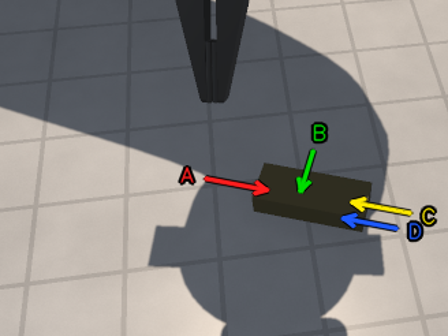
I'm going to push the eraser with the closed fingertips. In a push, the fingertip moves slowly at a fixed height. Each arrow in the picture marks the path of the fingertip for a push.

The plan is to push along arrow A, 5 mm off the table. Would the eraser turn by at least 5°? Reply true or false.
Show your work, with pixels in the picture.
The push goes from [206, 178] to [266, 190].
In the picture, it goes mostly right.
The center of mass is at [312, 197].
The push's line passes through the center of mass.
Pushing right, through the center of mass, slides it with almost no turn.
Answer: false
